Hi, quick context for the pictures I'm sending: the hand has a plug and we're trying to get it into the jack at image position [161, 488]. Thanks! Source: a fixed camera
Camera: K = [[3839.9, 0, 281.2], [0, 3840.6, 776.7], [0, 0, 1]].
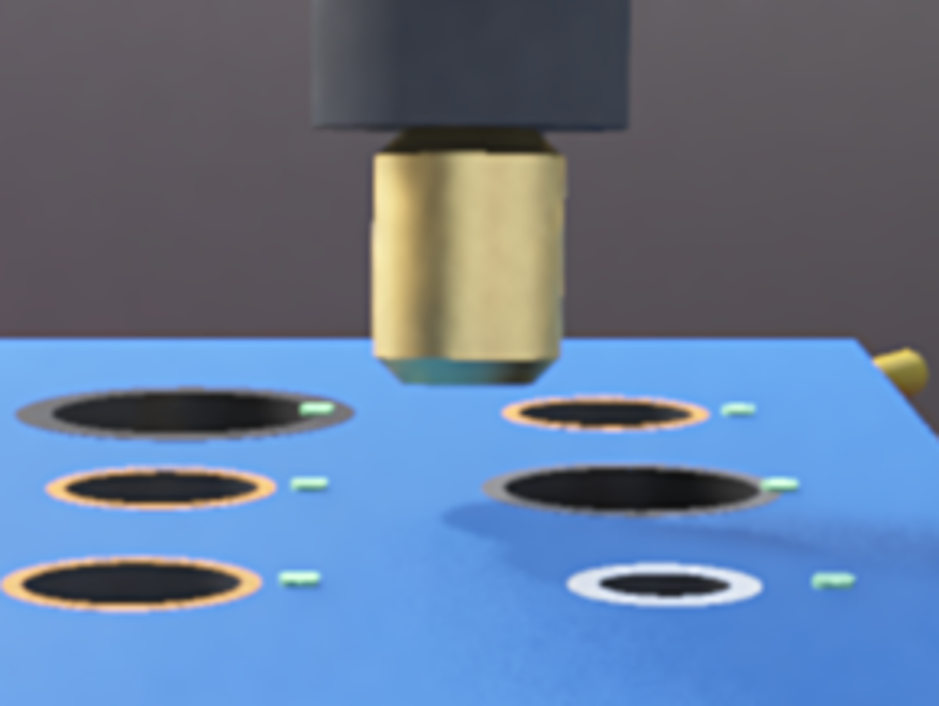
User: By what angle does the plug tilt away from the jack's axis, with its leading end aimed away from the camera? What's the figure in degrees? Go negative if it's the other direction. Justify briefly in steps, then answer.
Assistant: If it were straight, the plug would be seen about 81° from end-on
It's seen about 88° from end-on
Its tail end leans 88 - 81 = 7° farther from the camera, so its leading end points closer to the camera
=> -7
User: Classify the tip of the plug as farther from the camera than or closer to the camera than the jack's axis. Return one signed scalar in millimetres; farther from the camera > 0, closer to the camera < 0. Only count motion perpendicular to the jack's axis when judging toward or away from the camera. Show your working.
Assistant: Leading end at (467, 384), jack at (161, 488)
Gap along the axis ≈ 6.2 mm
Pushed straight in, it lands at (466, 495)
Its miss has a component of 7.0 px closer to the camera
Scale that way ≈ 3.22 px/mm
Offset = 7.0 / 3.22 = 2.2 mm
=> -2.2
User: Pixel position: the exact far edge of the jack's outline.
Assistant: (165, 471)
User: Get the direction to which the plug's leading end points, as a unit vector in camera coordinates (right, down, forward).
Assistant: [-0.01, 0.99, 0.13]
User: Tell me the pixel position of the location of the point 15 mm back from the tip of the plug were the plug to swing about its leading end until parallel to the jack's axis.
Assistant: (469, 110)
